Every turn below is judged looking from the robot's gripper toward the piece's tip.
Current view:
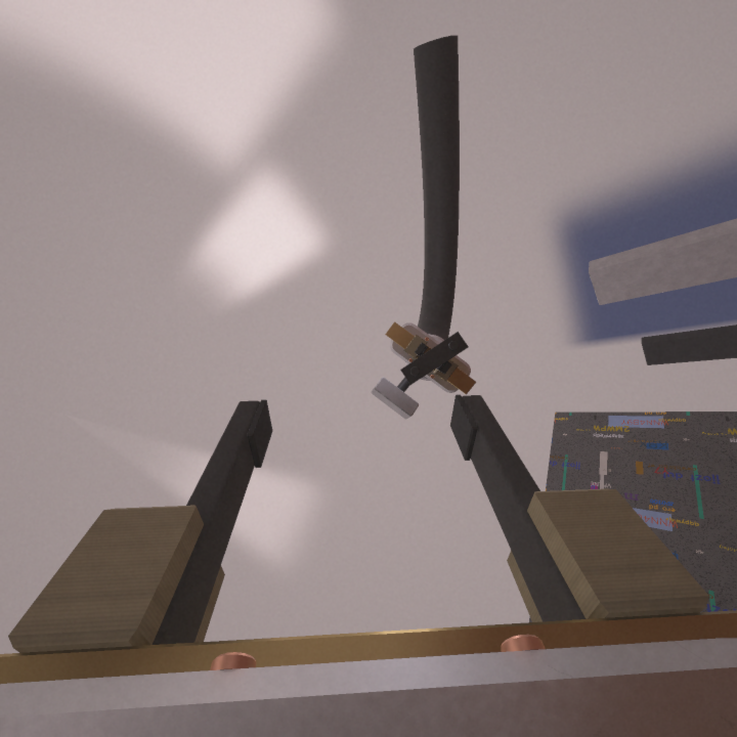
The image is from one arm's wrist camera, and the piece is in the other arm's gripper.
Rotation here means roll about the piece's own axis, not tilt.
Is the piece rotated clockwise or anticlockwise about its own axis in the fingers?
anticlockwise
